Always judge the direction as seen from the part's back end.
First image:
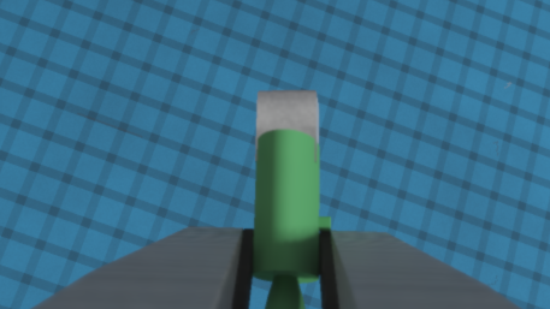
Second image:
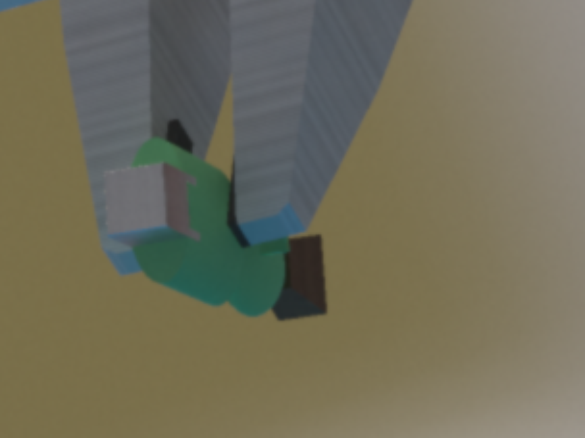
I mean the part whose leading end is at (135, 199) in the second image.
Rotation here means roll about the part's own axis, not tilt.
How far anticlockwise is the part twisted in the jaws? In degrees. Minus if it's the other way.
4
